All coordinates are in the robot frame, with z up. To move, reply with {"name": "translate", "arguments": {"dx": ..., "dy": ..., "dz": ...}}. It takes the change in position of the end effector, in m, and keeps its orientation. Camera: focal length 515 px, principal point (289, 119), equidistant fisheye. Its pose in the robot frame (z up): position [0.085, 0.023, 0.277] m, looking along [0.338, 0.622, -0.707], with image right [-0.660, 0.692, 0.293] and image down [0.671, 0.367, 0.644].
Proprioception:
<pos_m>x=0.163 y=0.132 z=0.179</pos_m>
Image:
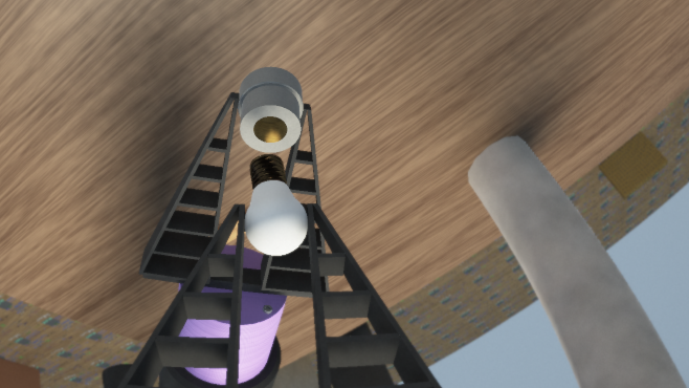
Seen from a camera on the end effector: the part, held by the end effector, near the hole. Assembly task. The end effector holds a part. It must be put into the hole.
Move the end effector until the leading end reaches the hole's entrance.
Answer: {"name": "translate", "arguments": {"dx": -0.002, "dy": 0.007, "dz": -0.019}}

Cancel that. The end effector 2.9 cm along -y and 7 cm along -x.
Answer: {"name": "translate", "arguments": {"dx": -0.070, "dy": -0.029, "dz": 0.000}}
